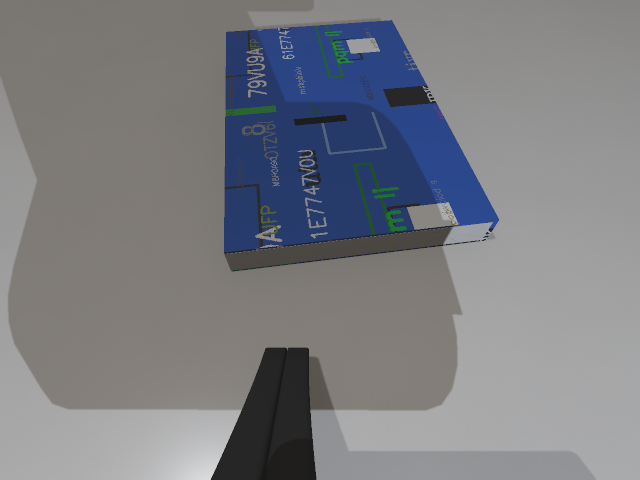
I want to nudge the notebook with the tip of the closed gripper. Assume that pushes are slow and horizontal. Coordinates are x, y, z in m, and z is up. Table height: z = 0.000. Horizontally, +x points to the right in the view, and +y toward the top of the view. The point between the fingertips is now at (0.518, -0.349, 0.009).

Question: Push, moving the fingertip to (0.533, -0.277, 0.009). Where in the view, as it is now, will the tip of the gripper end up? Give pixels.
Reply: (332, 179)

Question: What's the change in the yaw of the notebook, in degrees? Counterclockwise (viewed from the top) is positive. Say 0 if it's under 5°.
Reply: 0
